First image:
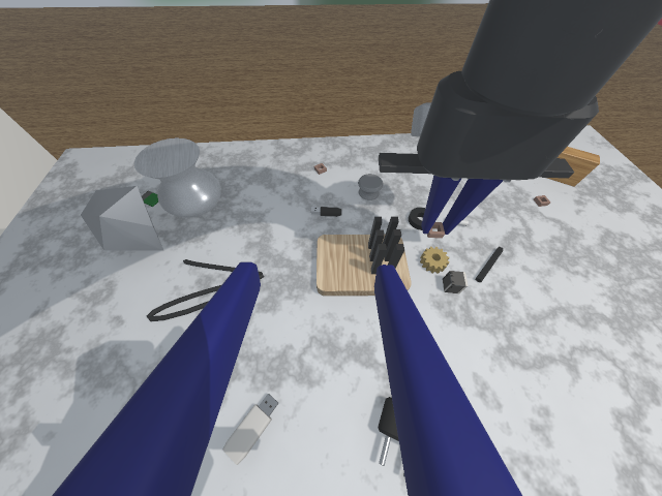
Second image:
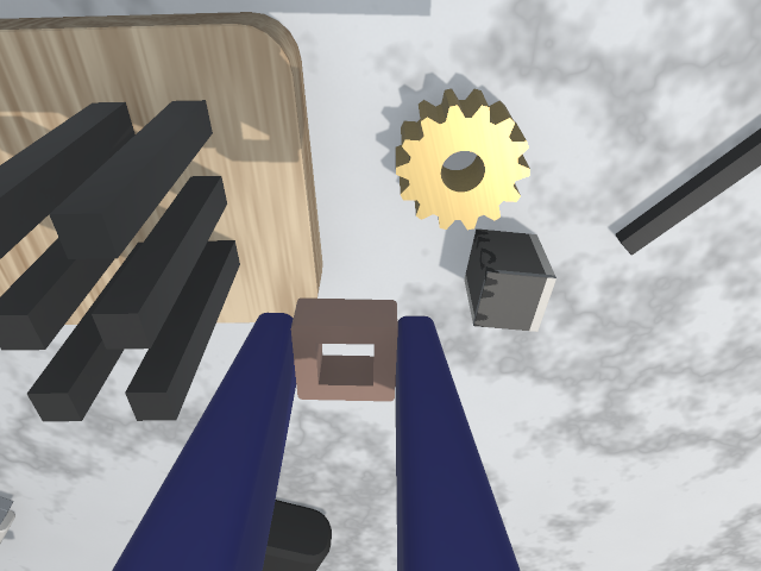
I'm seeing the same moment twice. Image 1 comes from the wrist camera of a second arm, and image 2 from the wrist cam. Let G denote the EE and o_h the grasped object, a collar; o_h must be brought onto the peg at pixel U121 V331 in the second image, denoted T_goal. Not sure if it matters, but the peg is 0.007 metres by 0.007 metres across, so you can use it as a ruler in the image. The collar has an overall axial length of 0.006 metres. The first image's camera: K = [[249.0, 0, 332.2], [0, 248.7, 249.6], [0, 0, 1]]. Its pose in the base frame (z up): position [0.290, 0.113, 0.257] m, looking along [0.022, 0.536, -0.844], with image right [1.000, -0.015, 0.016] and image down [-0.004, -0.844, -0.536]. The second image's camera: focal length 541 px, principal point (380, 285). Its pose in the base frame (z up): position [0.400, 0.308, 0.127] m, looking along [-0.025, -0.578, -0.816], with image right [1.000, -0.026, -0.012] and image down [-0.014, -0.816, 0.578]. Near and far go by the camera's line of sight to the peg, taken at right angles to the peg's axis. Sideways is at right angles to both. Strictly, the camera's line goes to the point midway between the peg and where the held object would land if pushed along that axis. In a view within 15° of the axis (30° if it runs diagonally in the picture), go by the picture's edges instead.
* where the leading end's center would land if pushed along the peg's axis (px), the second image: (348, 331)
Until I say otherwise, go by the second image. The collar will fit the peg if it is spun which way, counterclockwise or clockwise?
counterclockwise
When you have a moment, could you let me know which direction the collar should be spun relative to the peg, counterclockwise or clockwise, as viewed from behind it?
Counterclockwise
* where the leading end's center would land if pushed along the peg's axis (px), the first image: (433, 232)
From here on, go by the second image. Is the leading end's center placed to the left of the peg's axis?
no
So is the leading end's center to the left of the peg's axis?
no
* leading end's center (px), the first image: (433, 232)
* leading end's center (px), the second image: (348, 335)
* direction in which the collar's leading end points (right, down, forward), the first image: [-0.02, 0.54, 0.84]
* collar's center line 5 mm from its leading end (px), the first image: (435, 228)
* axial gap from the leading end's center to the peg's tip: 1 mm
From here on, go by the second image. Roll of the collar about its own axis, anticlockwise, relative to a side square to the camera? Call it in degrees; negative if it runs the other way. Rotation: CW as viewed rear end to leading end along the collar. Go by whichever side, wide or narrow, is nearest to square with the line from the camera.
+5
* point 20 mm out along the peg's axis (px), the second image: (55, 437)
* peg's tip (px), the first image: (397, 232)
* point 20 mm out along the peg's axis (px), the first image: (402, 219)
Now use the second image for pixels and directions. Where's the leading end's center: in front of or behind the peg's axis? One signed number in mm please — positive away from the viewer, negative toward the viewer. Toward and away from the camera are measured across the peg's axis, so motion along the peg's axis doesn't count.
-14
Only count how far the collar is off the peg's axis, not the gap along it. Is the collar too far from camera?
No
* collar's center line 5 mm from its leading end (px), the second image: (345, 358)
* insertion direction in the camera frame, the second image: [0.01, -0.58, 0.82]
